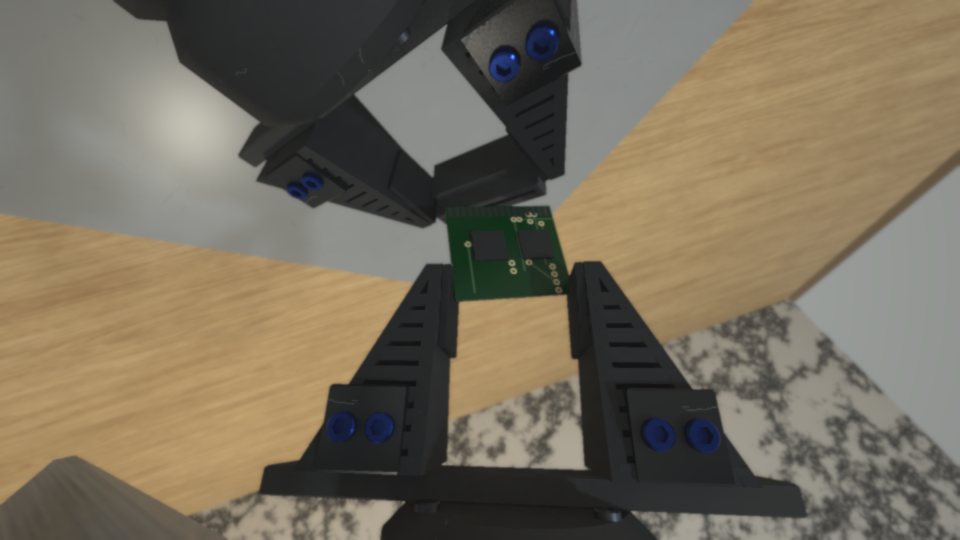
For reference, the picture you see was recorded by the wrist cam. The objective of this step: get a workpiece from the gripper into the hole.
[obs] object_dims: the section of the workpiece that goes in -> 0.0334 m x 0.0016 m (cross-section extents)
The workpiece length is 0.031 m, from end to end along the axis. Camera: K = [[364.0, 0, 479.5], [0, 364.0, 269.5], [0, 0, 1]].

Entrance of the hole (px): (488, 207)
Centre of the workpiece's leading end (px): (498, 207)
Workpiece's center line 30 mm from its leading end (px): (515, 294)
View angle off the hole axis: 57°
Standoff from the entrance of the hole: 4 mm
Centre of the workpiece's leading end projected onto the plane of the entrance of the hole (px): (498, 197)
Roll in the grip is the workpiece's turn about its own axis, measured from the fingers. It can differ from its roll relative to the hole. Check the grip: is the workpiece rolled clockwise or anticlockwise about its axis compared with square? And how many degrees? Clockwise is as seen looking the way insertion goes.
Clockwise, 14°
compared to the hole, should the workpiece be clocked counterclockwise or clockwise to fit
counterclockwise
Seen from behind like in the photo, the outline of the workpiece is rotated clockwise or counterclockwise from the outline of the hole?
clockwise
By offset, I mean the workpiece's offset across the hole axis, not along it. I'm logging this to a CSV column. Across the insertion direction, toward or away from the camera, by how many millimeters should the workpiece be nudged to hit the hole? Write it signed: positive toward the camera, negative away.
-6
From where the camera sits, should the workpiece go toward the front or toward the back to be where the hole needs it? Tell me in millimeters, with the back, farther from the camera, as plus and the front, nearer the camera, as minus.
+6 mm
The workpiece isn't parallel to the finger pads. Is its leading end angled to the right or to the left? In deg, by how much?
Left, 9°
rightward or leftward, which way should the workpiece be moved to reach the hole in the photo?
leftward
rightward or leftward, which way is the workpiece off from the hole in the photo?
rightward
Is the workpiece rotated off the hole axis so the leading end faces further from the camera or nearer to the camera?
Further
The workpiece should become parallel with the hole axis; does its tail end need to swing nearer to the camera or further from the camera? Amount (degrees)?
Further, 5°
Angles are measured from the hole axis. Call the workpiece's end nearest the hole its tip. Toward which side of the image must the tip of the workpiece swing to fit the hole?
Right
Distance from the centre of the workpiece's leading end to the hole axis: 7 mm
